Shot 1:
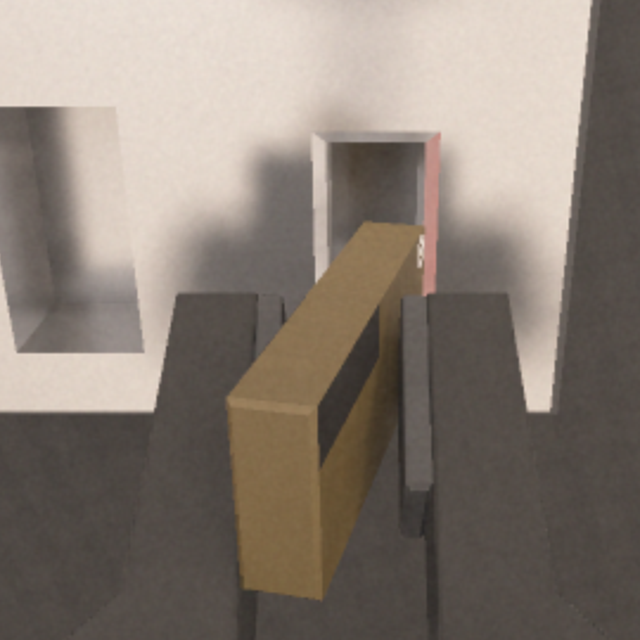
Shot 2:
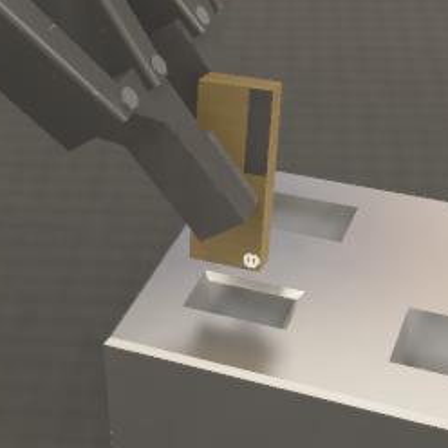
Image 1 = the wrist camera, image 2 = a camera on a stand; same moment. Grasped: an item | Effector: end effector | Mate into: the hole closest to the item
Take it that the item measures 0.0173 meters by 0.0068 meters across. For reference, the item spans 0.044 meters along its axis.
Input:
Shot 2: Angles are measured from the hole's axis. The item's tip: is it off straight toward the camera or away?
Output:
Toward, by 13°.
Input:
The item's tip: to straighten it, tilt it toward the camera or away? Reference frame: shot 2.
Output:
Away, by 13°.
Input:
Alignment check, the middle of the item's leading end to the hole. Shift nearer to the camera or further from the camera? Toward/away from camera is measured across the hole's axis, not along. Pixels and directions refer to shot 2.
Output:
further
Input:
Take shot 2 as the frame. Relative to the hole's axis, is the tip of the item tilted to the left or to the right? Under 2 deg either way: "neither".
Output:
left
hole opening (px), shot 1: (375, 237)
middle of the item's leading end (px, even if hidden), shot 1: (394, 295)
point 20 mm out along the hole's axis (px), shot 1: (377, 294)
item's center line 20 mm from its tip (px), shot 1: (351, 370)
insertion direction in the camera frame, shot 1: [0.00, -0.45, 0.89]
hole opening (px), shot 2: (244, 299)
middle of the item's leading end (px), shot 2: (228, 260)
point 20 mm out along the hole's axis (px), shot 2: (244, 231)
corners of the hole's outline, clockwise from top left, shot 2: (208, 275), (296, 294), (281, 324), (191, 303)
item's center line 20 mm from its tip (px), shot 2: (233, 180)
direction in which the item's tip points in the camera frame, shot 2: [-0.04, 0.94, 0.35]
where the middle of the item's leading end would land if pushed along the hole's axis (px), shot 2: (228, 301)
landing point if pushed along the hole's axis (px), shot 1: (391, 261)
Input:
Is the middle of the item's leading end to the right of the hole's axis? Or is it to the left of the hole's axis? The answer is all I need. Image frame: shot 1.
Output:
right
